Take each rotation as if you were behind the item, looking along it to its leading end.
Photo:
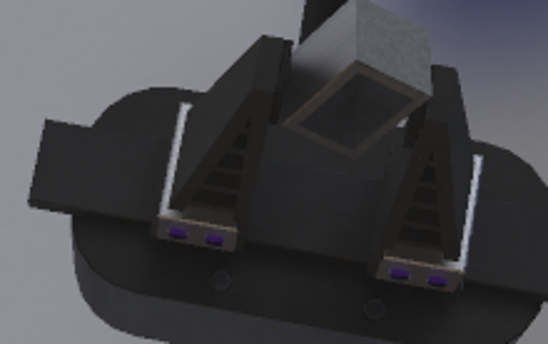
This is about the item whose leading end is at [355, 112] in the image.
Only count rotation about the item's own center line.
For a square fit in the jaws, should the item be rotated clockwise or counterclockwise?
clockwise
